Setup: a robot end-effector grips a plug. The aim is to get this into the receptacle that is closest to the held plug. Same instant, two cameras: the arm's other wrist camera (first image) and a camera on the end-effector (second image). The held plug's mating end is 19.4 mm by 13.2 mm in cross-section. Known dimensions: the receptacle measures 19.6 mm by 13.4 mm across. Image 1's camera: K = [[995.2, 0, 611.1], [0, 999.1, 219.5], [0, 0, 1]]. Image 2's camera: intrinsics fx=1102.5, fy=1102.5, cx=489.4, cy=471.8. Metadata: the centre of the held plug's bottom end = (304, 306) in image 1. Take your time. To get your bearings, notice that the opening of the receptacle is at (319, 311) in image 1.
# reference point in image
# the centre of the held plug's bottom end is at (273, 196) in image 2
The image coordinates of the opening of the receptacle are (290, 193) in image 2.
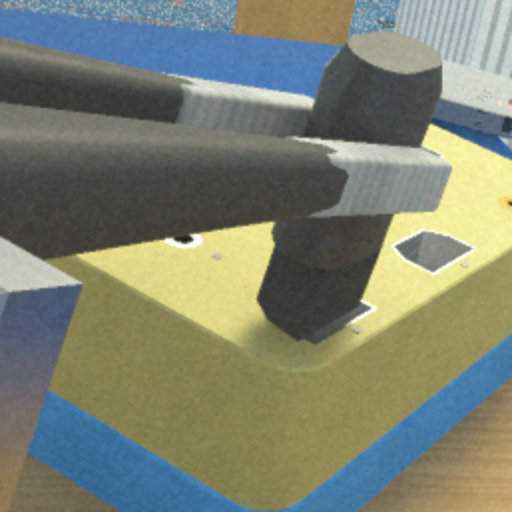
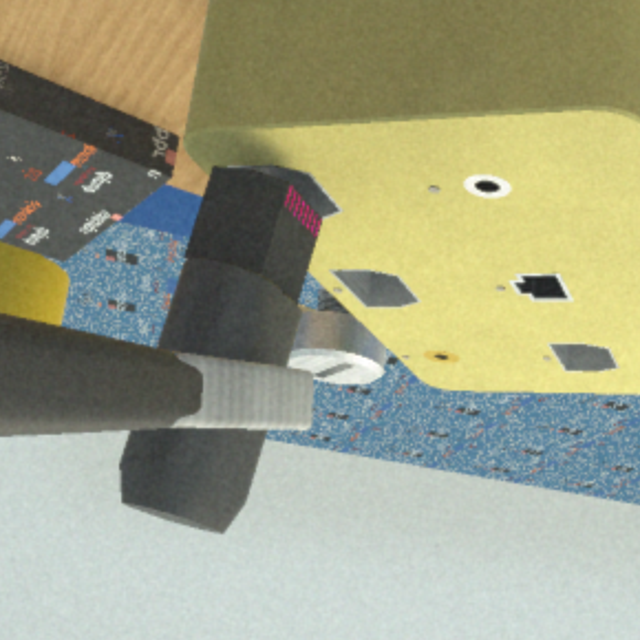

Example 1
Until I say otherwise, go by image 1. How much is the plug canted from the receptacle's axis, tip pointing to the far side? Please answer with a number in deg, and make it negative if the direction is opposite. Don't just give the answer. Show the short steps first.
If it were straight, the plug would be seen about 58° from end-on
It's seen about 54° from end-on
Its tail end leans 58 - 54 = 4° to the near side, so its tip points to the far side
Answer: 4
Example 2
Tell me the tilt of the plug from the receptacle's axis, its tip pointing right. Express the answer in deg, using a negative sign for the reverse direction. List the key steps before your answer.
Tip at (304, 306)
50 mm back along its center line: (381, 91)
If it were straight, that would be at (349, 73)
The difference has a component of 35.1 px right
At about 5.74 px/mm, that's 35.1 / 5.74 = 6.1 mm
Its tail end leans asin(6.1 / 50) = 7° that way, so its tip points left
Answer: -7
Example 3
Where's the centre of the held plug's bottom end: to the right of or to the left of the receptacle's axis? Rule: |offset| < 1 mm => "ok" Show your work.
Tip at (304, 306), receptacle at (319, 311)
Gap along the axis ≈ 3.4 mm
Pushed straight in, it lands at (301, 320)
Its miss has a component of 15.9 px left
Scale that way ≈ 5.07 px/mm
Offset = 15.9 / 5.07 = 3.1 mm
Answer: Left
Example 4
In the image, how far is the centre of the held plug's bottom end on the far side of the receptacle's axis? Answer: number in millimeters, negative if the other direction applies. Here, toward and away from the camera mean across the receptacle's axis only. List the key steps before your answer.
Image 1: tip at (304, 306), receptacle at (319, 311)
Image 2: tip at (273, 196), receptacle at (290, 193)
Let g be the gap along the axis, d the offset away from image 1's camera, and s the offset to the right in image 1
s ≈ -3.1 mm
In image 1 it looks 0.4 mm out along the axis: 0.85 g + 0.53 d = 0.4
In image 2 it looks -2.7 mm across the axis (right is positive): 0.89 d - 0.45 s = -2.7
Solving: g = 3.3 mm, d = -4.6 mm
Answer: -4.6
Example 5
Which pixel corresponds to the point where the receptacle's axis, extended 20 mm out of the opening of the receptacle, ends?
(336, 226)
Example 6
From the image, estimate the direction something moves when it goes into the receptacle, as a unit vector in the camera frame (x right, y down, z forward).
[-0.28, 0.88, 0.39]
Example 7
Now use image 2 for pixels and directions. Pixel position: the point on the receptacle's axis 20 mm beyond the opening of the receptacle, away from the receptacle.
(273, 298)
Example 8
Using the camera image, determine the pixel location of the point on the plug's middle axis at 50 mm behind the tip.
(188, 471)
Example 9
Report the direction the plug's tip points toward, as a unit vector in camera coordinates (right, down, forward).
[0.25, -0.95, 0.18]
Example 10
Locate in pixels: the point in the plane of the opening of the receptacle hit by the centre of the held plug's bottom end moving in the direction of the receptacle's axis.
(276, 178)
